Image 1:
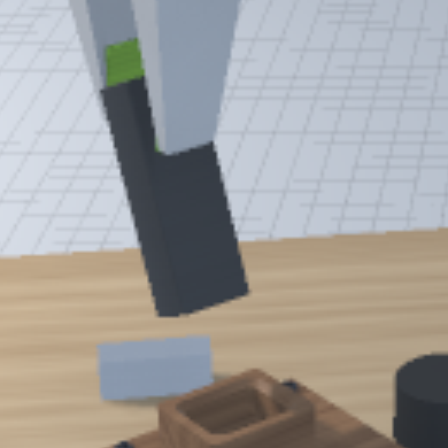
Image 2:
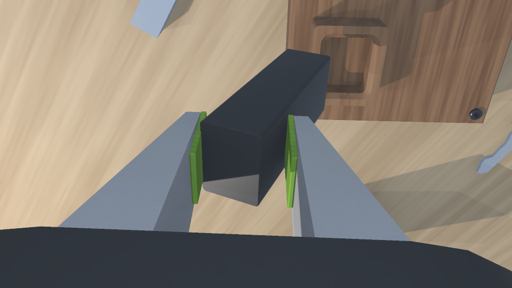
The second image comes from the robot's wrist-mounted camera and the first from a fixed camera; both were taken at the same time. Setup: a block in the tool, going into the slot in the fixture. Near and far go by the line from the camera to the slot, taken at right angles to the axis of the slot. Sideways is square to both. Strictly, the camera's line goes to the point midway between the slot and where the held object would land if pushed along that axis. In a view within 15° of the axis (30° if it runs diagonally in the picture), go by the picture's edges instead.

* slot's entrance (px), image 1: (235, 405)
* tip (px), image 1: (203, 305)
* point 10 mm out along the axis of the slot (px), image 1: (234, 372)
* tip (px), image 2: (305, 80)
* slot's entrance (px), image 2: (346, 67)
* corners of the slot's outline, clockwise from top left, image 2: (326, 38), (375, 39), (365, 95), (320, 94)
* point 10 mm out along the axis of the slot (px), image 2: (351, 77)
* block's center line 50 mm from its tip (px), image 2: (247, 145)
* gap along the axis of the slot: 21.3 mm
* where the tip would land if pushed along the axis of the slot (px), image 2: (301, 59)
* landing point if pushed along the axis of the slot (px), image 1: (207, 376)
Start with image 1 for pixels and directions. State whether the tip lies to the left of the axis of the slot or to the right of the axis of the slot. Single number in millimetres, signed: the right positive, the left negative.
-7.6
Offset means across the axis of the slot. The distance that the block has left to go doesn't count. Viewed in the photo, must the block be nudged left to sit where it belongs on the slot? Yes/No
No
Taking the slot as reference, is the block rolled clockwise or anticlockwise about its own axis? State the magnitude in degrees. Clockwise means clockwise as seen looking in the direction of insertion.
clockwise, 1°
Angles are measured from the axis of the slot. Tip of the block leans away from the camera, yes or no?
No
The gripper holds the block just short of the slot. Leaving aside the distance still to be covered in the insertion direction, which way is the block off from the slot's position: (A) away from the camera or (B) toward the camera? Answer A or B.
A
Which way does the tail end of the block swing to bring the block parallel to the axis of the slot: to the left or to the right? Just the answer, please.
right
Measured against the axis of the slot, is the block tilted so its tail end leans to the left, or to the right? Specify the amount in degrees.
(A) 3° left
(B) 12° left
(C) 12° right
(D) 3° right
B
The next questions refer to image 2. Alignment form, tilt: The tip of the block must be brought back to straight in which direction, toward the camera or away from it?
The tip must be brought back 9° toward the camera.
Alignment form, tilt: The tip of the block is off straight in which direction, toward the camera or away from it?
The tip is off straight by 9° away from the camera.
